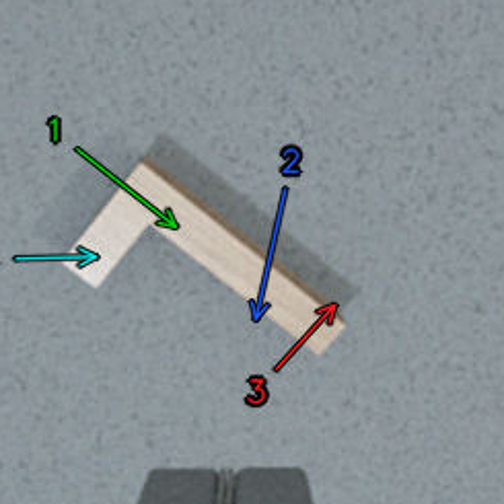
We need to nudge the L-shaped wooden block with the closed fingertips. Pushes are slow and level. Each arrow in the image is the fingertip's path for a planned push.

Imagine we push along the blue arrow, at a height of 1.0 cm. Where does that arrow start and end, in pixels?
From [285, 188] to [256, 319]

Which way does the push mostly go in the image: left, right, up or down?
down

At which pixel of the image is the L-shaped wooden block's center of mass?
[202, 251]

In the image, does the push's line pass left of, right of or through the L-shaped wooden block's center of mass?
Right of it

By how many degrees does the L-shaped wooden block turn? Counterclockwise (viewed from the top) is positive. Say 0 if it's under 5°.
-32
